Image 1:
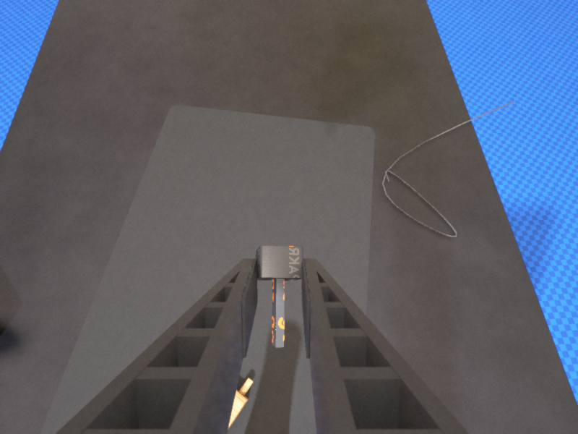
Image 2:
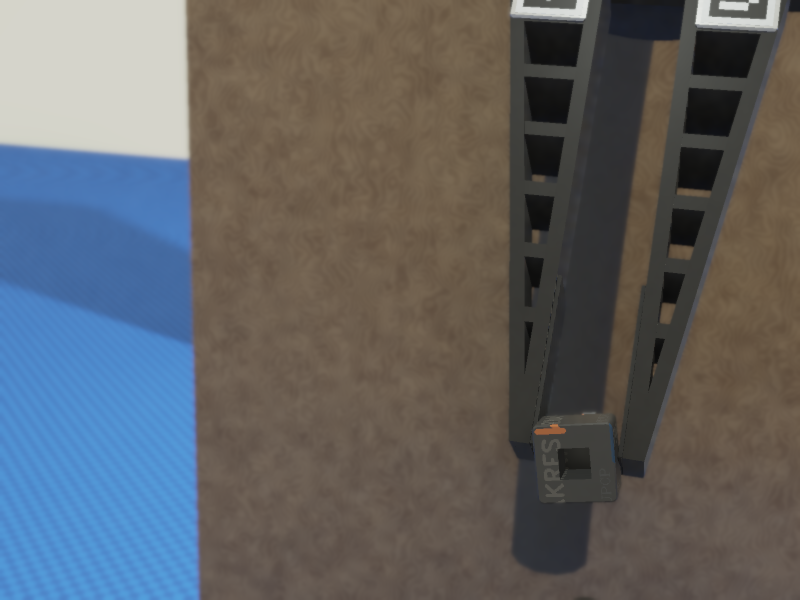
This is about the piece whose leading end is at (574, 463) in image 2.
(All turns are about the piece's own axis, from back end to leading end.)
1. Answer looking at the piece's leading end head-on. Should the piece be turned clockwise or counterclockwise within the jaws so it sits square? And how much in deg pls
clockwise, 11°
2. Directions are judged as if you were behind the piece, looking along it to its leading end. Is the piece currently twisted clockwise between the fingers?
yes
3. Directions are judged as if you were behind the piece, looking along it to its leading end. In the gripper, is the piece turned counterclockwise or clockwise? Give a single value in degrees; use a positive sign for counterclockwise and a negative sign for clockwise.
-11
